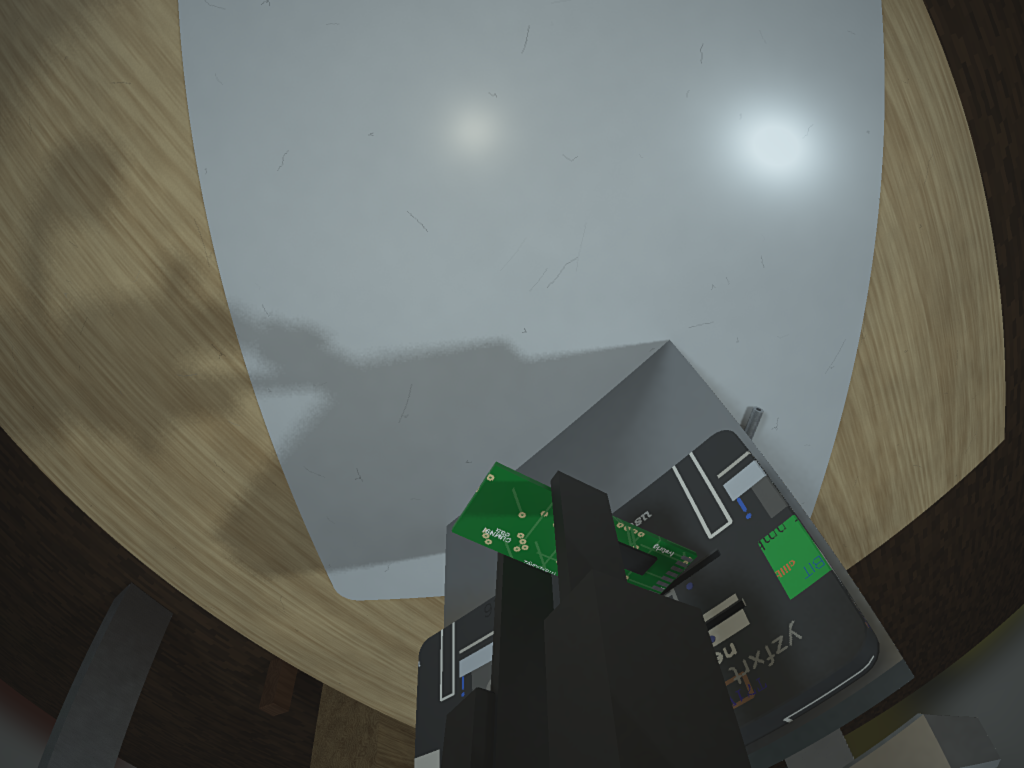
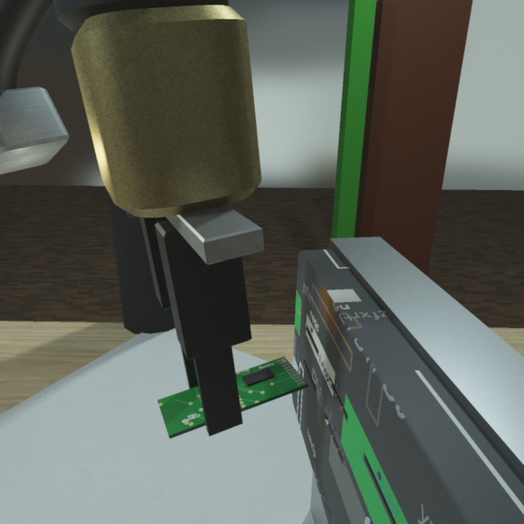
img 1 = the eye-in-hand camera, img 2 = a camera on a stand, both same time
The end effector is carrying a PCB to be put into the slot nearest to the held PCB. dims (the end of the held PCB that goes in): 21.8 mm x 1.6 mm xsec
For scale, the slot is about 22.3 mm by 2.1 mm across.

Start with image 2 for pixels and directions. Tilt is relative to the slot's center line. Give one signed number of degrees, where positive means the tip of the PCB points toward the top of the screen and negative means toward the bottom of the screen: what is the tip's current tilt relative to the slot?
15

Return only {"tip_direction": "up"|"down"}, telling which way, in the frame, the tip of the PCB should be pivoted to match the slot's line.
{"tip_direction": "down"}

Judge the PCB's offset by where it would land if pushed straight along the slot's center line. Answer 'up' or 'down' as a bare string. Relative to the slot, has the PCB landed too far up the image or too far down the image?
up

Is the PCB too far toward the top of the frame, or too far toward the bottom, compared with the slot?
Too far toward the top

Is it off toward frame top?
Yes

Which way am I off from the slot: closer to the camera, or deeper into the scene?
Closer to the camera.

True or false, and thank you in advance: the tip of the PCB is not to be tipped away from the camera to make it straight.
True

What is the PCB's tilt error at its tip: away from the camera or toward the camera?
The tip is off by 9° away from the camera.

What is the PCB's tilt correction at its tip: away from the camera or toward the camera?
The tip needs 9° toward the camera.
